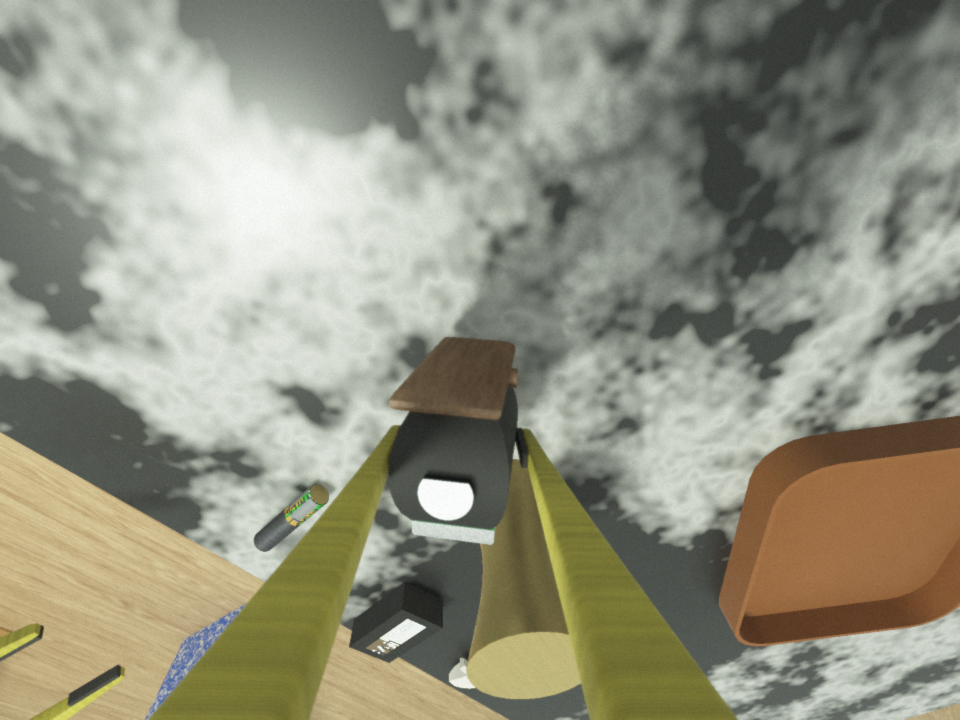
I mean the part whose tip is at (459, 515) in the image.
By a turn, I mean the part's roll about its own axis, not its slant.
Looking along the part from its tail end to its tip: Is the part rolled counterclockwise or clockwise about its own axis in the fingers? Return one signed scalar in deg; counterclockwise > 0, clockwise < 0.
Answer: -9
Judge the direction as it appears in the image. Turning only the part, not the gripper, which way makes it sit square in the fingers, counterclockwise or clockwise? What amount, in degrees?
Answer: counterclockwise, 9 degrees
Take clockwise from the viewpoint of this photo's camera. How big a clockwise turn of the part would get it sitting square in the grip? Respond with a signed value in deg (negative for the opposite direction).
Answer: -9
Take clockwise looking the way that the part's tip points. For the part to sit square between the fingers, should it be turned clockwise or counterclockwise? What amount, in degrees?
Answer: counterclockwise, 9 degrees
